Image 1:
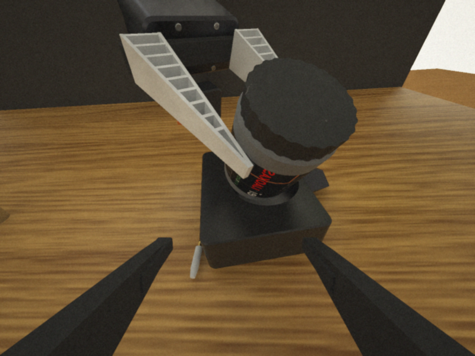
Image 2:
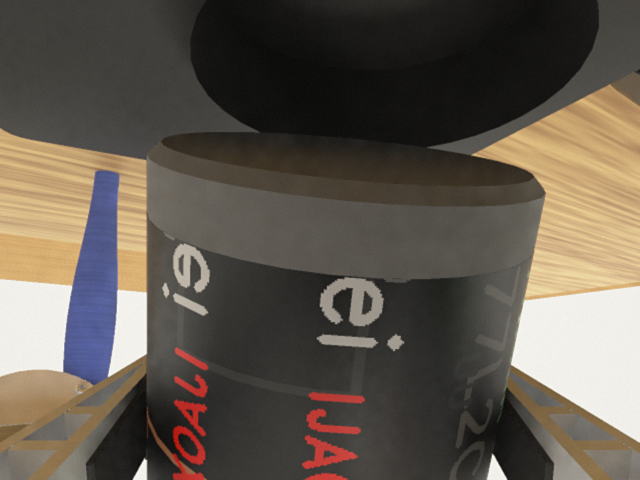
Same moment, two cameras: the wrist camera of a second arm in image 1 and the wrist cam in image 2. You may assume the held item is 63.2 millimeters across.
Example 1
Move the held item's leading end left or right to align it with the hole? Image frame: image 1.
right
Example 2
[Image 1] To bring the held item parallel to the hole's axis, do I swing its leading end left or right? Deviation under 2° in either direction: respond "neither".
right
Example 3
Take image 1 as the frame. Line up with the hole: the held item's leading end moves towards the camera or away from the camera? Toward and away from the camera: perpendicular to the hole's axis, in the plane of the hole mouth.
away
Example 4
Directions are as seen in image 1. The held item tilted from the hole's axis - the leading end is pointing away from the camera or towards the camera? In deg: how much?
away, 26°
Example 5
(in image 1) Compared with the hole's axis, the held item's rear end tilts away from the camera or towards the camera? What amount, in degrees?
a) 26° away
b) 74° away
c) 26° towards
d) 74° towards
c
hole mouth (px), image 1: (264, 180)
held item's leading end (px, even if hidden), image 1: (257, 169)
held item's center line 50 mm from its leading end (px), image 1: (277, 137)
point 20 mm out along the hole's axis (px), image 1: (265, 164)
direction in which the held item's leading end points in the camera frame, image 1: [-0.17, 0.38, 0.91]
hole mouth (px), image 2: (385, 74)
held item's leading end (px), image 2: (346, 152)
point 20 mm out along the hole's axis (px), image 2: (389, 179)
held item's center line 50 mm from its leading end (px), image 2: (319, 413)
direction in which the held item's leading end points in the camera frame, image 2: [0.09, -0.96, -0.27]
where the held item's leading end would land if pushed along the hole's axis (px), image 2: (344, 66)
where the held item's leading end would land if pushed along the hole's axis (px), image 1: (256, 181)
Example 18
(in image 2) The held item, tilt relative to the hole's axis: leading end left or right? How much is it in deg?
right, 8°
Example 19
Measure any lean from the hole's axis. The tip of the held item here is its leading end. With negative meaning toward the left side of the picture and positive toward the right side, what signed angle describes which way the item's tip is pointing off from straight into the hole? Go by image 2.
+8°
